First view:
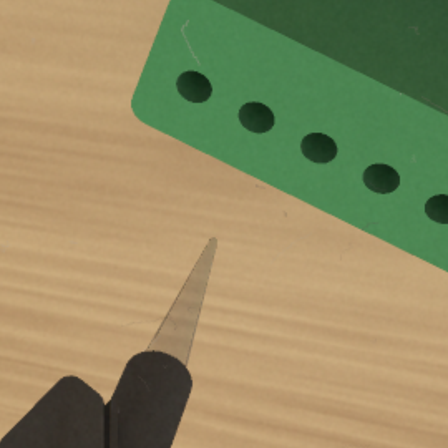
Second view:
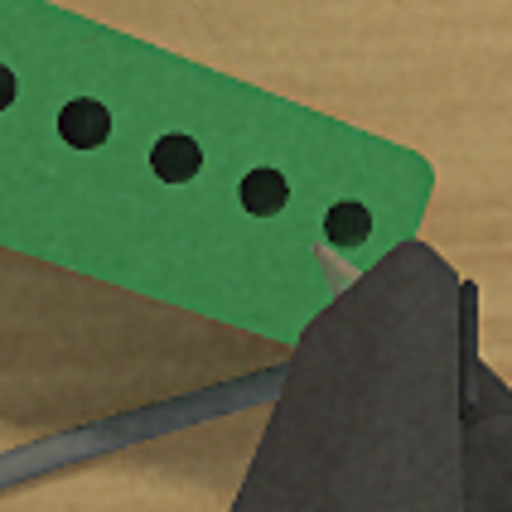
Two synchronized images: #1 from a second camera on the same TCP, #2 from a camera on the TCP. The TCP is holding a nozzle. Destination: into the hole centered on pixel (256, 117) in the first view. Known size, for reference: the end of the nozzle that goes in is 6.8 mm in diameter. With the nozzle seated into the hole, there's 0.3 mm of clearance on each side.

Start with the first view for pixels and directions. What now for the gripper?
Swing the nozzle's back end 11° away from the camera, pivoting on its leading end. Move the nozzle 2.2 mm left and 6.4 mm away from the camera. Then push it straight in.
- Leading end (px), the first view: [213, 240]
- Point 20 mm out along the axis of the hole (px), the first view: [227, 179]
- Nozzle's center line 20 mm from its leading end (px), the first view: [186, 308]
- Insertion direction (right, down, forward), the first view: [0.33, -0.67, 0.67]
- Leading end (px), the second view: [317, 247]
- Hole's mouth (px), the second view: [264, 192]
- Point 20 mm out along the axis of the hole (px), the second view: [301, 196]
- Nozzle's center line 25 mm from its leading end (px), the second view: [363, 303]
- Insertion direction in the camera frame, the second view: [-0.39, 0.01, 0.92]
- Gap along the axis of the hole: 42.5 mm
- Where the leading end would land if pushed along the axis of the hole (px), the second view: [235, 229]
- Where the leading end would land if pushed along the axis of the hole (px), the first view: [278, 97]
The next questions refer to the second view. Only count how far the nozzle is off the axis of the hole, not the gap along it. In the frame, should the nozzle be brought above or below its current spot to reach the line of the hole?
Above
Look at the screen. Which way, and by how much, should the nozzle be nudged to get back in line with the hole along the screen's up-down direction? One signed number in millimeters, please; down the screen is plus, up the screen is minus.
-5.3 mm
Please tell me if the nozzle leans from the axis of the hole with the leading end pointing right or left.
Right
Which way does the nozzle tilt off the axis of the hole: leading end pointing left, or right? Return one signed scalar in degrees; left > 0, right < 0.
-5
